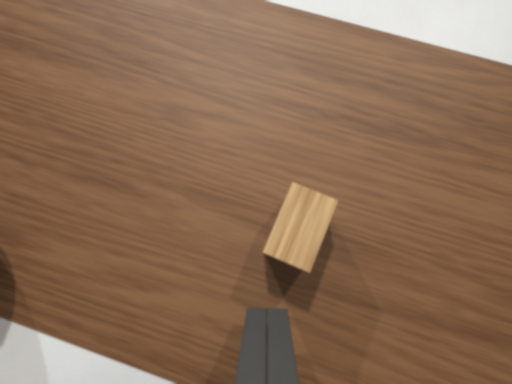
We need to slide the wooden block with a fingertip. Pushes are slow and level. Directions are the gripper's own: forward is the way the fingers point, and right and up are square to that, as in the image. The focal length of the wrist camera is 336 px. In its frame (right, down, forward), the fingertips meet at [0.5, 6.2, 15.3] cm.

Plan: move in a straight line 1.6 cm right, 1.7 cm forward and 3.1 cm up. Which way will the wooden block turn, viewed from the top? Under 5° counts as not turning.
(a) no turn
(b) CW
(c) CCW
c
